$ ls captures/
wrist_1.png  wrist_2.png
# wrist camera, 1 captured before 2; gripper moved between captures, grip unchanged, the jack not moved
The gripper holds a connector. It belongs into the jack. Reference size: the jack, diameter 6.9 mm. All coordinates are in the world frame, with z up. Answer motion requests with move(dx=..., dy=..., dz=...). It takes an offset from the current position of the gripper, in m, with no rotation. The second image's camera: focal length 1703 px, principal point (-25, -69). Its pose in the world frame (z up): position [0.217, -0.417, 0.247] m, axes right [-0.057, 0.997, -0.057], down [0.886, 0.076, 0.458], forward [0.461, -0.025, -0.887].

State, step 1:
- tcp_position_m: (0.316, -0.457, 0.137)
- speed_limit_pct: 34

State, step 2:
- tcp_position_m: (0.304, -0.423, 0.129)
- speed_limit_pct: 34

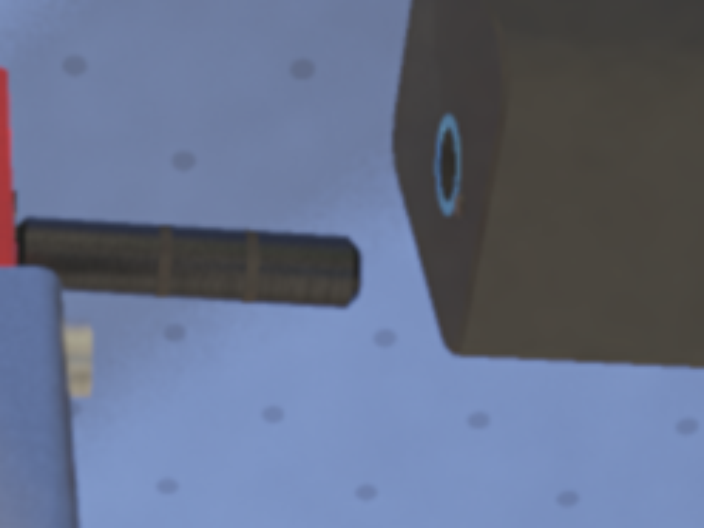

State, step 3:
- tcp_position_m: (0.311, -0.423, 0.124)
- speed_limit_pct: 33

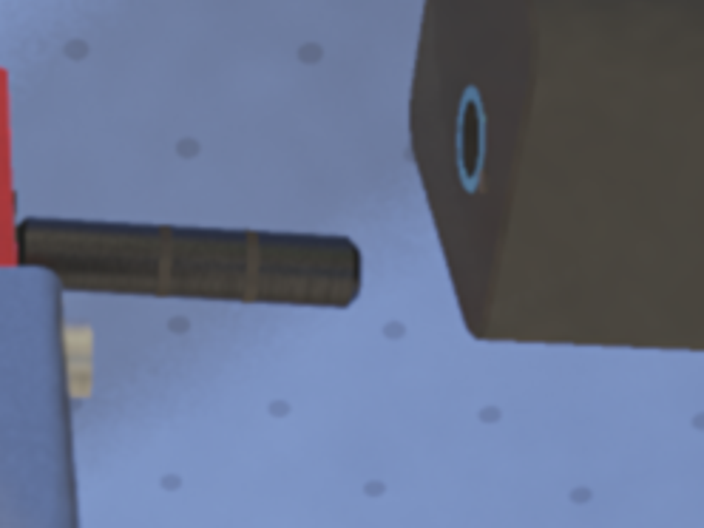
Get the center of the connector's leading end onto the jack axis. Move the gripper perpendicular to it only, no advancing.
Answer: move(dx=-0.011, dy=0.000, dz=-0.005)

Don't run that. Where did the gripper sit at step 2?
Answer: (0.304, -0.423, 0.129)
